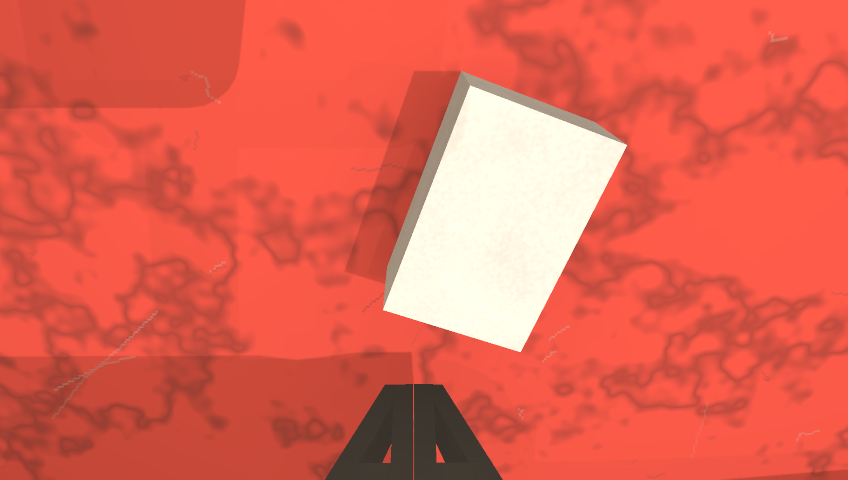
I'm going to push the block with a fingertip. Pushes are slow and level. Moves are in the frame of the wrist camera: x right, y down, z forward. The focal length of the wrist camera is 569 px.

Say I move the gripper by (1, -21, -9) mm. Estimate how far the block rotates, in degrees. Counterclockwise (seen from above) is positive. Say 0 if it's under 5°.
-7

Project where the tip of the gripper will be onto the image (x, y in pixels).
(418, 289)

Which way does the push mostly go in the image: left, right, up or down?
up

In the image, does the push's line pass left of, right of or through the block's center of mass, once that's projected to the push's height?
Left of it

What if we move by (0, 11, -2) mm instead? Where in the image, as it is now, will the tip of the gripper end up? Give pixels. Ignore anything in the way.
(413, 466)

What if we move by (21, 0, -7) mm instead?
(533, 412)
